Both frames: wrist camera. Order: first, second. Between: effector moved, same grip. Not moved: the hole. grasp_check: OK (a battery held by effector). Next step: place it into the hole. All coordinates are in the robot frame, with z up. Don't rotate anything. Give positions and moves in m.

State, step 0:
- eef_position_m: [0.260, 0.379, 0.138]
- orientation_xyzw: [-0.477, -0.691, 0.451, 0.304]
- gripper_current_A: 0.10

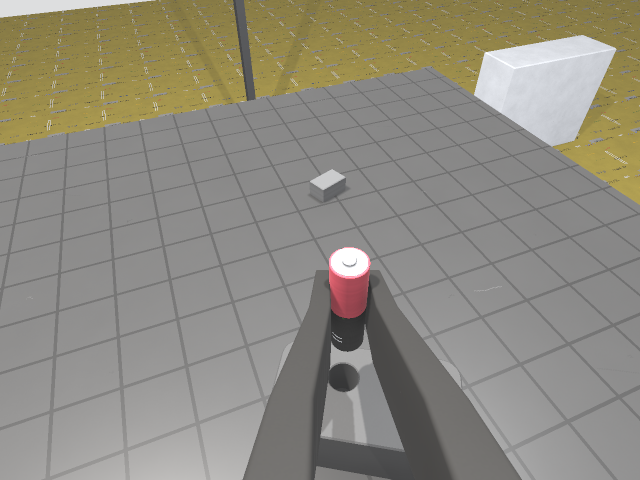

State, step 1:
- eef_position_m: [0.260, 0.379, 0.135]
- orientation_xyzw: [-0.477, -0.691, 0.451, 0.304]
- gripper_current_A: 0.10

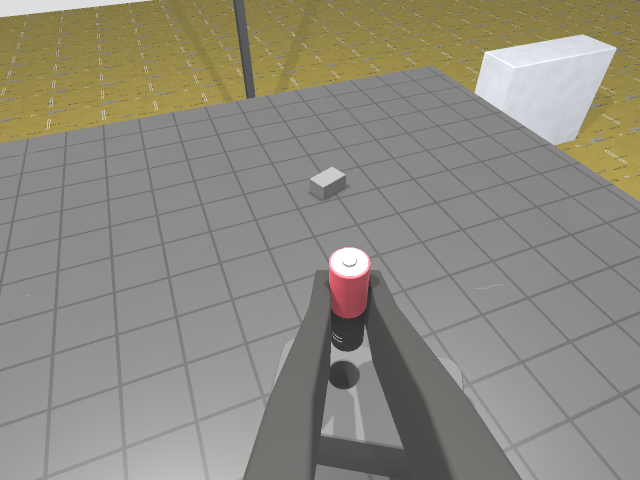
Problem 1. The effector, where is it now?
[0.260, 0.379, 0.135]
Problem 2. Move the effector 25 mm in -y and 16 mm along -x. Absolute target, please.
[0.244, 0.354, 0.135]
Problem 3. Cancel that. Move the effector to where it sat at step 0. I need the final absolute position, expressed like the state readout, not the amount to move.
[0.260, 0.379, 0.138]
